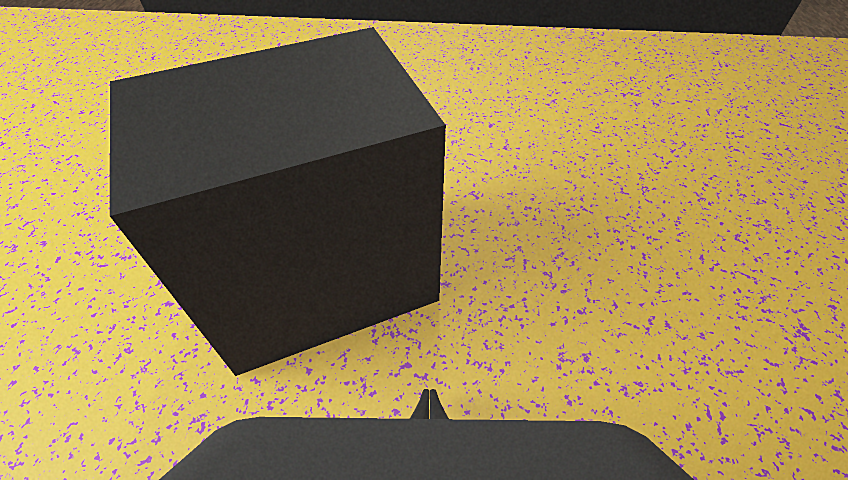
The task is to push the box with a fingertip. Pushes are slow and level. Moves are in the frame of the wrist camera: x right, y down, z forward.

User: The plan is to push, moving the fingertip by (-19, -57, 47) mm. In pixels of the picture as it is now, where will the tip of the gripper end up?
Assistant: (386, 234)

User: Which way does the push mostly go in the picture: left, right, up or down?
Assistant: up

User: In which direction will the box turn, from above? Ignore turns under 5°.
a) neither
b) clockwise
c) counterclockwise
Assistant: c
